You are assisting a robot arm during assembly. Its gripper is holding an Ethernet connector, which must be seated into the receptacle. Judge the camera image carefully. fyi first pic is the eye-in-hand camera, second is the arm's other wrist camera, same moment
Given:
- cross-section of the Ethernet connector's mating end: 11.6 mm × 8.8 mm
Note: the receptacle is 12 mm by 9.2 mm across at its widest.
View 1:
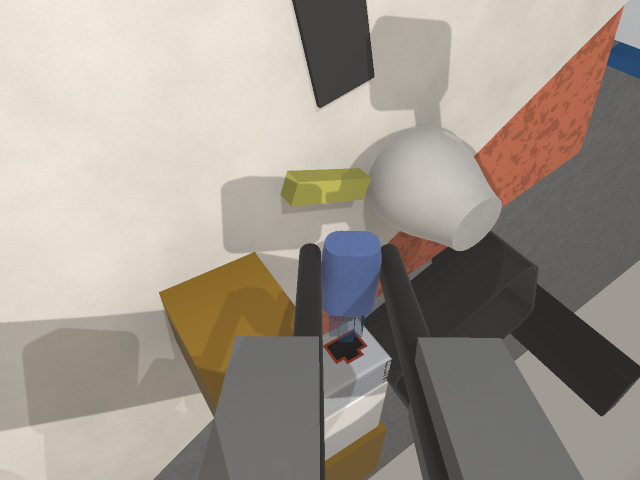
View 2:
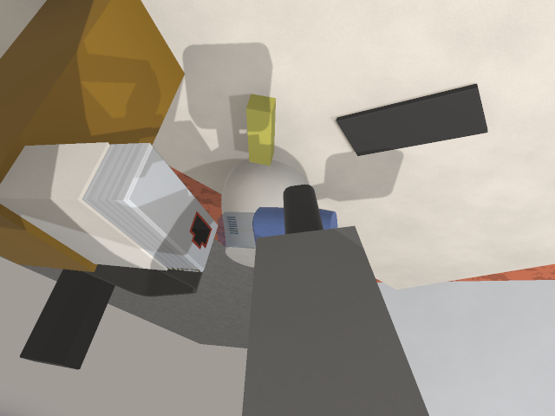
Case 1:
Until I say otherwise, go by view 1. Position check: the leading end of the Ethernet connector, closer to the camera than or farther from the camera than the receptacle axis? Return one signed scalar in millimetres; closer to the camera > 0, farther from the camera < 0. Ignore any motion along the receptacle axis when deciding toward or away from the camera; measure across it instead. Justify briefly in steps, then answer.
View 1: tip at (345, 329), receptacle at (345, 345)
View 2: tip at (223, 229), receptacle at (201, 230)
Let g be the gap along the axis, d the offset away from view 1's camera, and s the offset to the right in view 1
s ≈ -0.6 mm
In view 1 it looks 5.8 mm out along the axis: 0.55 g + 0.84 d = 5.8
In view 2 it looks 8.5 mm out along the axis: 0.85 g + 0.48 d + 0.21 s = 8.5
Solving: g = 9.9 mm, d = 0.4 mm
Final answer: -0.4
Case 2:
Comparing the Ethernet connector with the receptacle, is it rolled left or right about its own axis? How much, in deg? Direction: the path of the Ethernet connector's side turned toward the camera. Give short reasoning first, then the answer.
Across its tip, its midline runs from (328, 329) to (361, 329)
Matched to the receptacle, that would run from (331, 336) to (358, 322)
So it's rolled about 33° left
Final answer: left, 33°
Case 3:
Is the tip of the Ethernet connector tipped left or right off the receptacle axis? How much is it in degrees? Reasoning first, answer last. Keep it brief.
Tip at (345, 329)
30 mm back along its center line: (350, 272)
If it were straight, that would be at (350, 272)
The difference has a component of 0.0 px right
At about 3.24 px/mm, that's 0.0 / 3.24 = 0.0 mm
Its tail end leans asin(0.0 / 30) = 0° that way
Final answer: 0°
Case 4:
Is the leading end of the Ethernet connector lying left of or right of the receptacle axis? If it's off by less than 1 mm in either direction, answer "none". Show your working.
Tip at (345, 329), receptacle at (345, 345)
Gap along the axis ≈ 9.7 mm
Pushed straight in, it lands at (343, 344)
Its miss has a component of 1.7 px left
Scale that way ≈ 2.72 px/mm
Offset = 1.7 / 2.72 = 0.6 mm
Final answer: none
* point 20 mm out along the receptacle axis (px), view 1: (348, 313)
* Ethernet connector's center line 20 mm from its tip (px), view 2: (272, 231)
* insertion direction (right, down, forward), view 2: [-0.93, -0.02, 0.36]
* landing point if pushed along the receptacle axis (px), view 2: (201, 228)
